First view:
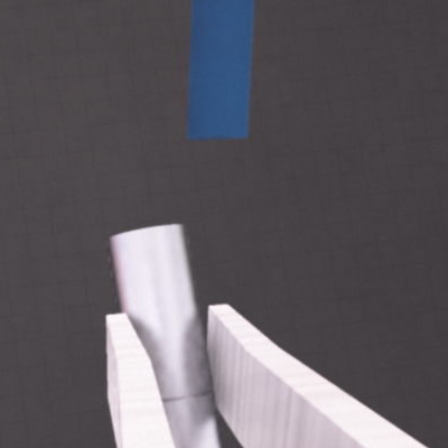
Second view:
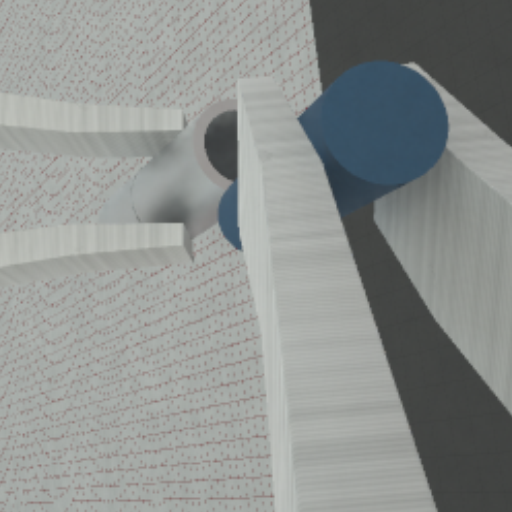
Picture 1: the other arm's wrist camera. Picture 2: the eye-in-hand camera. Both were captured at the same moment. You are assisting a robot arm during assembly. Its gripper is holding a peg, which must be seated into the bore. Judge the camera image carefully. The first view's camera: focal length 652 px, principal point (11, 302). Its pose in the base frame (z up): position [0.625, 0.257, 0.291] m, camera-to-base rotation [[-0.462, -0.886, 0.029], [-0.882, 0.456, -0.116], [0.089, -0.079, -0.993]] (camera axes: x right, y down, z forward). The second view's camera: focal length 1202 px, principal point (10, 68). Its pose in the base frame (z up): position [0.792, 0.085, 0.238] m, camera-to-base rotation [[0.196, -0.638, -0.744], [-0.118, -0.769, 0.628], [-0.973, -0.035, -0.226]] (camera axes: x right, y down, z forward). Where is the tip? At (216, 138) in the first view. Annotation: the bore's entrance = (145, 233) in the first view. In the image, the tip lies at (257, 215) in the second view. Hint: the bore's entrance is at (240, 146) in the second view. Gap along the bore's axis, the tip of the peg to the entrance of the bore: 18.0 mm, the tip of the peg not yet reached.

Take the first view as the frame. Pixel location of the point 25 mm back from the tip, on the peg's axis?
(221, 18)
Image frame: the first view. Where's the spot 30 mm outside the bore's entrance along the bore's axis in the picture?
(124, 105)
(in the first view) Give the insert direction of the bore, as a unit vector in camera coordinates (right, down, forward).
[0.15, 0.99, -0.05]
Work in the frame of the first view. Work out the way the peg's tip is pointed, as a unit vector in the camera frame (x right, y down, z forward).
[0.01, 0.98, 0.18]
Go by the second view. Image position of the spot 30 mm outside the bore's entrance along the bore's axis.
(313, 90)
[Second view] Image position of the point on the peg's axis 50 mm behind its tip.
(328, 163)
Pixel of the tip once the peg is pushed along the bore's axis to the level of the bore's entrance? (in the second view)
(216, 240)
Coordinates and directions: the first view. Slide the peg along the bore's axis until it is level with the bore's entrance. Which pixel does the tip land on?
(230, 217)
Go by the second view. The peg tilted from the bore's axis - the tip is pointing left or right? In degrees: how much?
right, 13.4°
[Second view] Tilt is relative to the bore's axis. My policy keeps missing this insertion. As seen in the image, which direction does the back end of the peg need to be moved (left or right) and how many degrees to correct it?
Right, 13.4 degrees
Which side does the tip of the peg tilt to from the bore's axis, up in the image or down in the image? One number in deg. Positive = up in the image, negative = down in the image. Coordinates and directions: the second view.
7.1
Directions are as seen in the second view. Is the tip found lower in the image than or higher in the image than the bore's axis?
lower
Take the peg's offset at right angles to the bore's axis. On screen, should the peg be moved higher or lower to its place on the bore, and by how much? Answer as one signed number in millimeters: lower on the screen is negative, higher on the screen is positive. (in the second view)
+17.7 mm
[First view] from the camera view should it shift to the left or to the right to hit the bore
to the left
